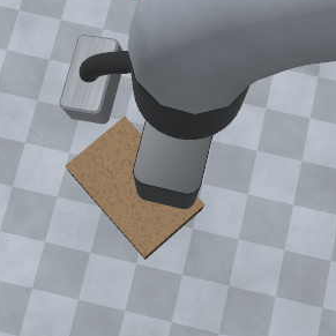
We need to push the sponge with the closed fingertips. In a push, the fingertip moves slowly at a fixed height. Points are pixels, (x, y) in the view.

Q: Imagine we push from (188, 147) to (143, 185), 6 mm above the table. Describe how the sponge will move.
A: It slides along with almost no turn.
